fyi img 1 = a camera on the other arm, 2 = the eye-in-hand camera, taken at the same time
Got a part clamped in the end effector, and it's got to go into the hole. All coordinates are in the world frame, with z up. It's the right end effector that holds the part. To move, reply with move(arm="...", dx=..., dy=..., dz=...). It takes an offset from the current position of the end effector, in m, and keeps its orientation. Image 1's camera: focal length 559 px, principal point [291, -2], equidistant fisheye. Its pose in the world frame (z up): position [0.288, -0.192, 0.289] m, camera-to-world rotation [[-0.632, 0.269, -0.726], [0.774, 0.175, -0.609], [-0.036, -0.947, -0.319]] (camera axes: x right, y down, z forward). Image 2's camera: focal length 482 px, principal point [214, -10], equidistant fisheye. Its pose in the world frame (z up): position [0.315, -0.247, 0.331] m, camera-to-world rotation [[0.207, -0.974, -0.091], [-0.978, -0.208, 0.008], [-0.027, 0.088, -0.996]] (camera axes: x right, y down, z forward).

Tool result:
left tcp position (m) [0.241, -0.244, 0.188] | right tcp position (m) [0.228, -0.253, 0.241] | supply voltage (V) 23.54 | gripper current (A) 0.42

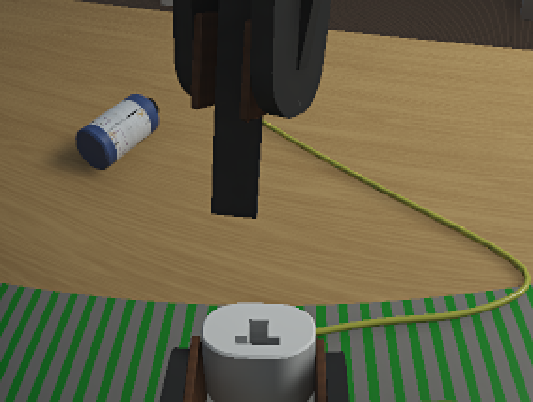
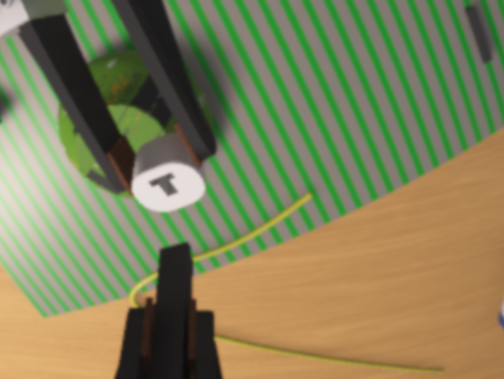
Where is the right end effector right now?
[0.228, -0.253, 0.241]

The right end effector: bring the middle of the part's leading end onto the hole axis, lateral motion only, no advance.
move(arm="right", dx=0.000, dy=0.004, dz=0.001)
